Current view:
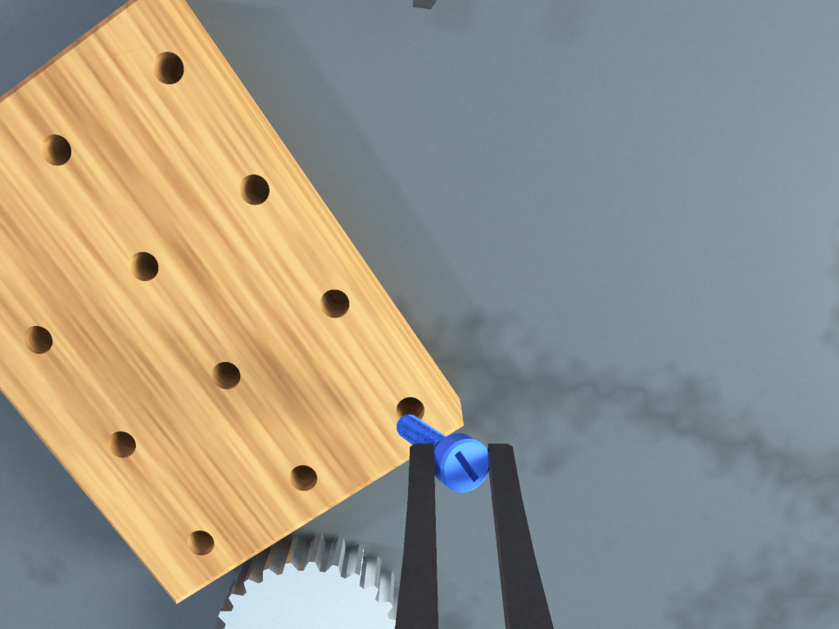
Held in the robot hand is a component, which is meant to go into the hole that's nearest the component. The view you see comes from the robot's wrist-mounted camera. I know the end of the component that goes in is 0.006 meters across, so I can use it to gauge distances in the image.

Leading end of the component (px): [407, 425]
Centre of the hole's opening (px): [410, 410]
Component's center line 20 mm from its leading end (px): [441, 449]
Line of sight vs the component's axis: 27°
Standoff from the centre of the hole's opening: 11.0 mm
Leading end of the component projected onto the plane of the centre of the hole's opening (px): [407, 410]
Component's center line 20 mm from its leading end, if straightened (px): [405, 459]
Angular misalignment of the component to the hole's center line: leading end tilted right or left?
Left
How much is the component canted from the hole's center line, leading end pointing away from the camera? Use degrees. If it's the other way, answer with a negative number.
6
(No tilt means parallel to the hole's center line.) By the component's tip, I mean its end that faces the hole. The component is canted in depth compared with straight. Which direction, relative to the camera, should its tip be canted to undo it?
Toward the camera
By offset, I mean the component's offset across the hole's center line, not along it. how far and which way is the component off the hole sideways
0.6 mm left
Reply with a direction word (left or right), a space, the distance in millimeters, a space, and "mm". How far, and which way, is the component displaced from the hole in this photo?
left 0.6 mm
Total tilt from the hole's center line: 23°
